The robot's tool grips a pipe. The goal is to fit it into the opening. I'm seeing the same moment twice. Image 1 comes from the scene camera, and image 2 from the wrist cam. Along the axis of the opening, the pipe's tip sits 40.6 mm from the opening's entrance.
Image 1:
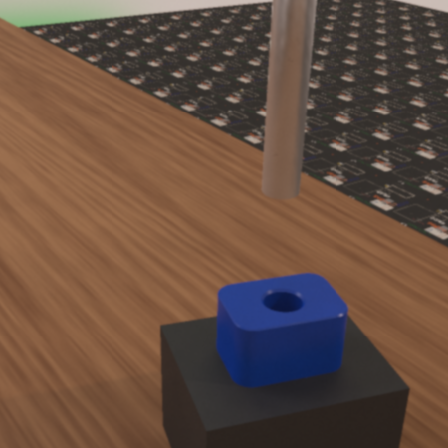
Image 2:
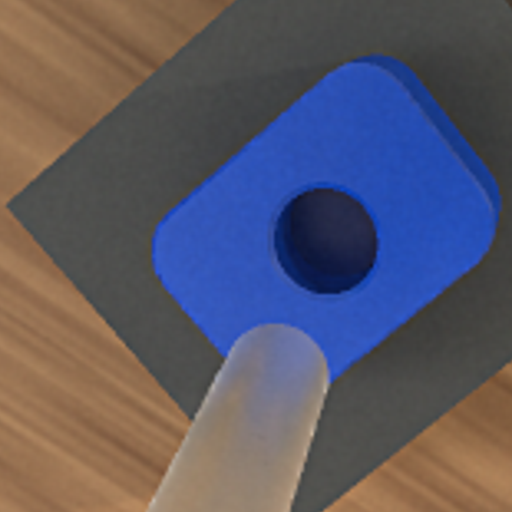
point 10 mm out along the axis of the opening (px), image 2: (315,253)
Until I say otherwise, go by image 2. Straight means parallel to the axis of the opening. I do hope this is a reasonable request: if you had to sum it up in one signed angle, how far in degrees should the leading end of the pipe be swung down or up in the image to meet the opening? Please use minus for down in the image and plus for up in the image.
-3°
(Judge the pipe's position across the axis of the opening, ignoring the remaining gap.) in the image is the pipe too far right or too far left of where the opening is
too far left
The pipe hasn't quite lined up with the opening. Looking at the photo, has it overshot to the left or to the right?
It has overshot to the left.
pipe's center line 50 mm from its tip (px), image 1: (293,7)
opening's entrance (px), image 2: (325,242)
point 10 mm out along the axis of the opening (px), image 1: (285,272)
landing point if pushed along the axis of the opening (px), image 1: (272,312)
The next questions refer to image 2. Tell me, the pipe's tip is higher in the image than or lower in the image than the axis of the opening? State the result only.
lower
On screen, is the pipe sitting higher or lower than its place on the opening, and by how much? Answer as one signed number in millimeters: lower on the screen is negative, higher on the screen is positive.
-8.1 mm
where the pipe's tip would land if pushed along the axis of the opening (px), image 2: (321,311)
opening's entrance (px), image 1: (283,299)
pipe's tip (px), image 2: (277,375)
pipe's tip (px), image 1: (280,190)
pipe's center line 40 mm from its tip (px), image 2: (228,492)
